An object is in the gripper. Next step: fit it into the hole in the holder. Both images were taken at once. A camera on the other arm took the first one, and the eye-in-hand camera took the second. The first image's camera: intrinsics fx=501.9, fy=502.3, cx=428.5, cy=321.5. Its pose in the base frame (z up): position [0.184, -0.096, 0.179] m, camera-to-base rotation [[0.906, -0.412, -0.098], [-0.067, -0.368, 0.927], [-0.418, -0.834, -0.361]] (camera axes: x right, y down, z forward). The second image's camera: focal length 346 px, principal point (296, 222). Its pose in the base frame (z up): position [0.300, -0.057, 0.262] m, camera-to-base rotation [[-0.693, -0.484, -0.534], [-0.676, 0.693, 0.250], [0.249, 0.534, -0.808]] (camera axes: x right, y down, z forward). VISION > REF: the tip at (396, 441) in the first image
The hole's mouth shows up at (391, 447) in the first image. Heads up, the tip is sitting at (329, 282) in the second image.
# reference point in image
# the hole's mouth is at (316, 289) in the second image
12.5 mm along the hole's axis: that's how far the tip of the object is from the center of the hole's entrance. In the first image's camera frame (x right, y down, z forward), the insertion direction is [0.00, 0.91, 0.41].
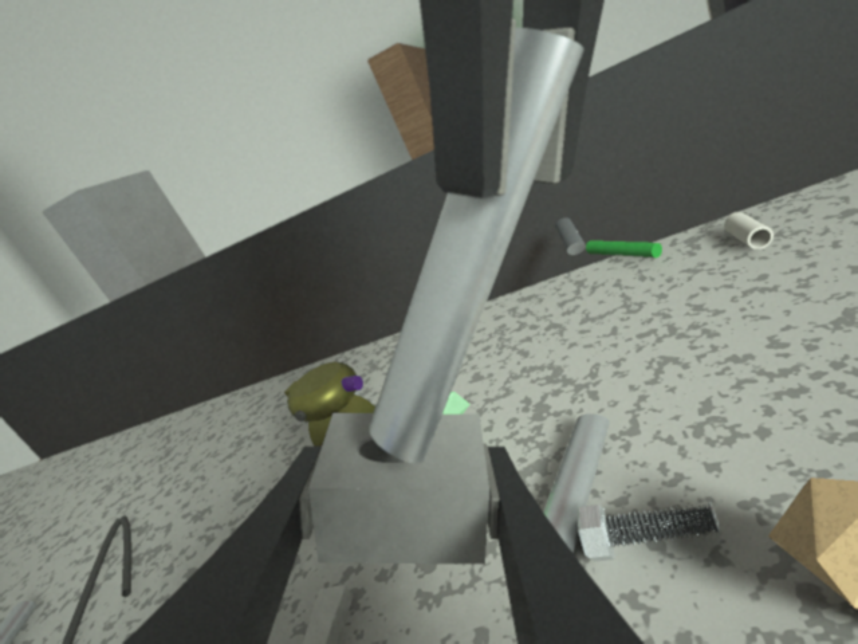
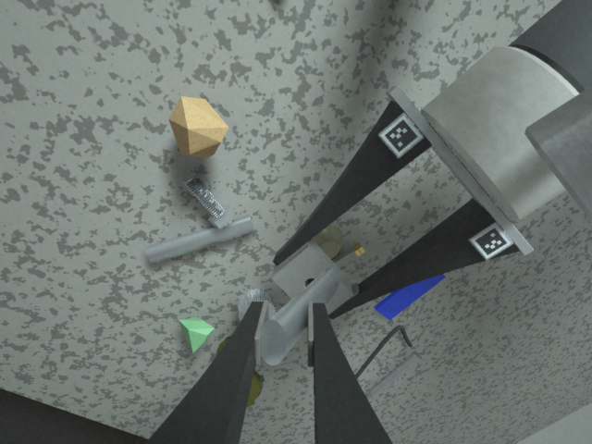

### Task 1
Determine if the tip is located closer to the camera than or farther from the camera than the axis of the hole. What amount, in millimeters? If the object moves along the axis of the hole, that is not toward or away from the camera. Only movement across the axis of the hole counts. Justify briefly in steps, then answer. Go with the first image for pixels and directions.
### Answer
The first image: tip at (396, 441), hole at (391, 447)
The second image: tip at (329, 282), hole at (316, 289)
Let g be the gap along the axis, d the offset away from the first image's camera, and s the offset to the right in the first image
s ≈ 1.5 mm
In the first image it looks 1.3 mm out along the axis: 0.79 g + 0.62 d = 1.3
In the second image it looks 8.8 mm across the axis (right is positive): -0.71 d - 0.7 s = 8.8
Solving: g = 12.5 mm, d = -13.9 mm
Final answer: Closer, 13.9 mm

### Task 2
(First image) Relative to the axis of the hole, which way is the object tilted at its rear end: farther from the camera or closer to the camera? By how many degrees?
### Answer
Farther, 4 deg

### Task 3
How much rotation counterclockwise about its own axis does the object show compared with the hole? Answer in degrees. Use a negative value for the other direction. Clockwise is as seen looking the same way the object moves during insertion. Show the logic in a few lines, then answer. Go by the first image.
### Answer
Across its tip, its midline runs from (374, 422) to (421, 462)
Matched to the hole, that would run from (362, 431) to (430, 451)
So it's rolled about 43° clockwise
Final answer: -43

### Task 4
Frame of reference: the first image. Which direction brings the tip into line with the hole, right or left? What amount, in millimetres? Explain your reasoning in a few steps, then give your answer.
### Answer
Tip at (396, 441), hole at (391, 447)
Gap along the axis ≈ 12.5 mm
Pushed straight in, it lands at (398, 481)
Its miss has a component of 5.6 px right
Scale that way ≈ 3.76 px/mm
Offset = 5.6 / 3.76 = 1.5 mm
Final answer: Left, 1.5 mm
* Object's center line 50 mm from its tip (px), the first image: (466, 248)
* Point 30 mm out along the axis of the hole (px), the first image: (387, 352)
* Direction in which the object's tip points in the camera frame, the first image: [-0.32, 0.90, 0.29]
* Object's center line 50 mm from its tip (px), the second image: (305, 307)
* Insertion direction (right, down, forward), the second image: [0.03, -0.26, 0.97]
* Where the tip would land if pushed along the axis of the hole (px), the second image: (328, 274)

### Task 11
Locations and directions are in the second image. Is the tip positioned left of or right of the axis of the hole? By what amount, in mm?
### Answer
Right, 9.3 mm

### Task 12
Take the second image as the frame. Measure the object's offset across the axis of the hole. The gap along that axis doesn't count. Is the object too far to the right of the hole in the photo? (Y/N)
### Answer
Y

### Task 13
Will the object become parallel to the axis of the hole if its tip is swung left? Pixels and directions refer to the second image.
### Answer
Yes

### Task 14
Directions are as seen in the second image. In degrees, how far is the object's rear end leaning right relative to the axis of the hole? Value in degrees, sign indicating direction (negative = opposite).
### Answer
-16
